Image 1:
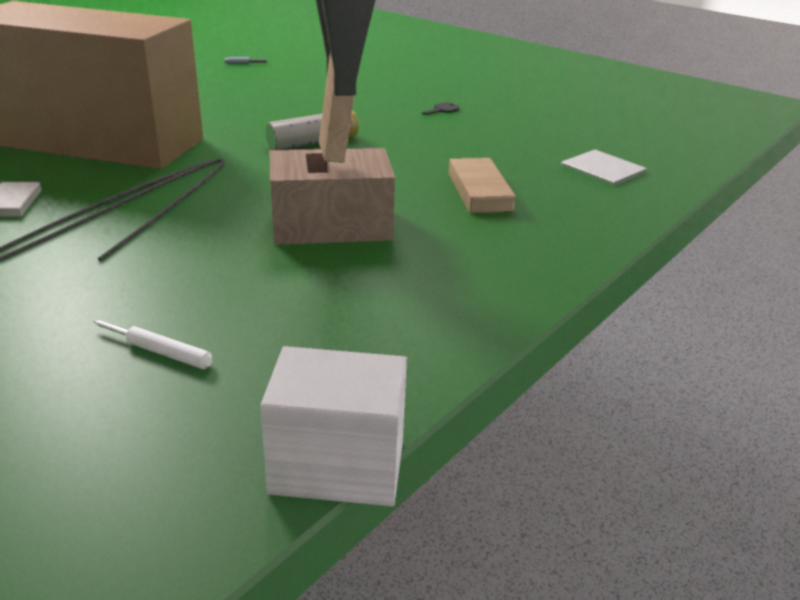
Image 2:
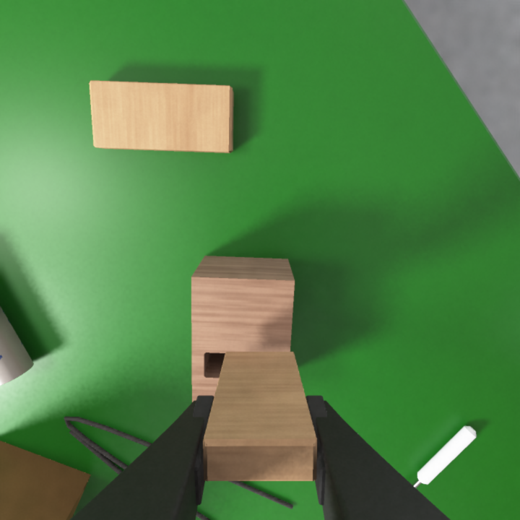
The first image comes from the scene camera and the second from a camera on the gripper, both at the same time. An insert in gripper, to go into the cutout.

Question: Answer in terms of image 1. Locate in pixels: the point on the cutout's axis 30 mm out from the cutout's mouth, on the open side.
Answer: [316, 113]
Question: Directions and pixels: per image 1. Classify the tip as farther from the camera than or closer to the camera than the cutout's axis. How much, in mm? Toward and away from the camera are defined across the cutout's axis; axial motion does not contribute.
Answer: closer, 10 mm
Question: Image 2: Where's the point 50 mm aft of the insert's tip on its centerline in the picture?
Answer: [259, 426]
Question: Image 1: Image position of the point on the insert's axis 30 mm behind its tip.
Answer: [338, 102]
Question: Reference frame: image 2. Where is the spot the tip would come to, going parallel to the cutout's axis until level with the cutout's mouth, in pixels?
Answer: [259, 352]
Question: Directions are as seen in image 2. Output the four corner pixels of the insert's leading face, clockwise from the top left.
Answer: [227, 352], [292, 352], [291, 374], [227, 374]
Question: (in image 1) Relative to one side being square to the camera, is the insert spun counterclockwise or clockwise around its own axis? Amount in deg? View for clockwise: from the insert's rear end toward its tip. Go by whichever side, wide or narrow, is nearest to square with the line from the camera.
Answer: counterclockwise, 9.3 degrees
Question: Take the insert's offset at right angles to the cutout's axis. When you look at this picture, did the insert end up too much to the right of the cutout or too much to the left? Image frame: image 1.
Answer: right
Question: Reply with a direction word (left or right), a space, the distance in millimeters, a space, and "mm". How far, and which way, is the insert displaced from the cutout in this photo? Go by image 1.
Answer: right 8 mm
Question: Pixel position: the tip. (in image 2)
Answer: [259, 363]
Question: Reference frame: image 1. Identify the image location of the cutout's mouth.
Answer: [317, 162]
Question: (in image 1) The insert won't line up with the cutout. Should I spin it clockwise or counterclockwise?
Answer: Spin it 2.3° clockwise.
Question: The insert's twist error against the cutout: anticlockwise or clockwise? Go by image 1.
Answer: The twist error is anticlockwise.
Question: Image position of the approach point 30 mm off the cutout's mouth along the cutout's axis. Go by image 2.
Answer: [232, 406]
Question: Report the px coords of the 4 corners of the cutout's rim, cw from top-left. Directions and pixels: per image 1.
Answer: [305, 153], [326, 152], [330, 172], [307, 173]
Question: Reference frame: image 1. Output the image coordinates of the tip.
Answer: [331, 153]
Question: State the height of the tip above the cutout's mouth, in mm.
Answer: 10 mm
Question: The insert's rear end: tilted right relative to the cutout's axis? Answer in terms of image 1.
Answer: yes
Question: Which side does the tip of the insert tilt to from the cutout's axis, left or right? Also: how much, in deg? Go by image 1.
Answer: left, 7.9 degrees
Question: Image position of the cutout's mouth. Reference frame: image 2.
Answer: [237, 366]
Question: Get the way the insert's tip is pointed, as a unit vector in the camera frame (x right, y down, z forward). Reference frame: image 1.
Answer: [-0.17, 0.85, 0.50]
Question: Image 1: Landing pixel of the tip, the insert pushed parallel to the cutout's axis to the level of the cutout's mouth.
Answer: [331, 169]
